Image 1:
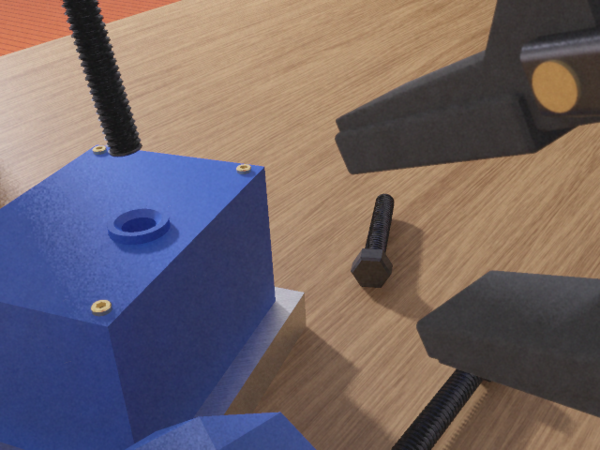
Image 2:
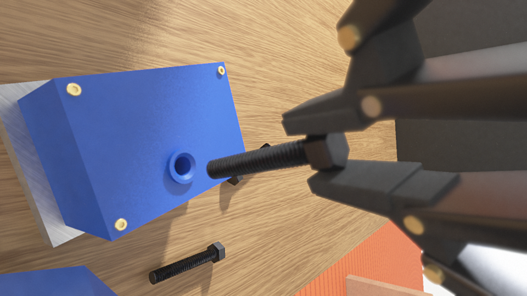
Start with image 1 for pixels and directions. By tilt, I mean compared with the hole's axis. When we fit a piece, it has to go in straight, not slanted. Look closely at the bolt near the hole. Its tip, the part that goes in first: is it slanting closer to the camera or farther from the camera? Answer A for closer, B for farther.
A
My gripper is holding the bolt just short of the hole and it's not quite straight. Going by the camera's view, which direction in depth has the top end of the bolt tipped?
Away from the camera
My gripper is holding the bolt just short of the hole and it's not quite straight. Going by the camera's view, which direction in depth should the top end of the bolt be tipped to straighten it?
Toward the camera
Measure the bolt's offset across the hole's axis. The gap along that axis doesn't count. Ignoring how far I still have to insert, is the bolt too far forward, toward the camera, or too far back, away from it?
It's too far forward.
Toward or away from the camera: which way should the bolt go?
Away from the camera
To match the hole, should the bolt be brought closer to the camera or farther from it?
Farther
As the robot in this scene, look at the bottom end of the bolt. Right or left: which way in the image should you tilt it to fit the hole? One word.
left
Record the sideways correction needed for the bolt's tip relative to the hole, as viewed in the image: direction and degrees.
Left, 6°
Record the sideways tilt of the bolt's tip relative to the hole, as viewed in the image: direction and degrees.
Right, 6°
